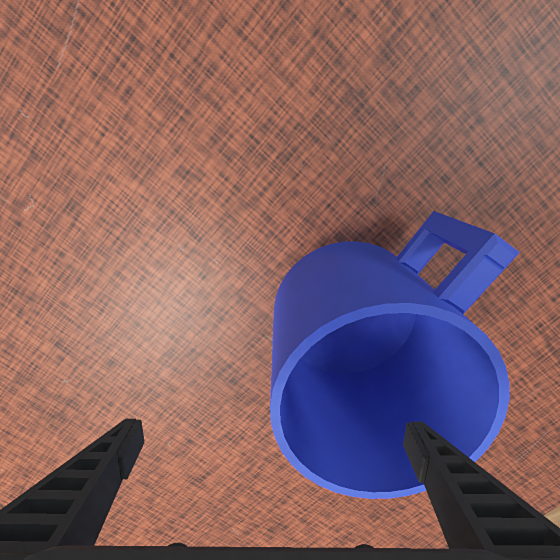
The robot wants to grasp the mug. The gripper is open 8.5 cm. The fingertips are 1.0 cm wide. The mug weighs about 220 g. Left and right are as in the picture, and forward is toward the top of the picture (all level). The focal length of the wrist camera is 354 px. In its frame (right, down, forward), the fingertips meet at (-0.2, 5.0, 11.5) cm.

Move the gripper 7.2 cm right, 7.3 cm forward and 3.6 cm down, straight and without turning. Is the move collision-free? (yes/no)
no

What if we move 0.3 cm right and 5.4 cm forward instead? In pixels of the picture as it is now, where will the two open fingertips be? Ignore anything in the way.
(129, 274) and (438, 277)
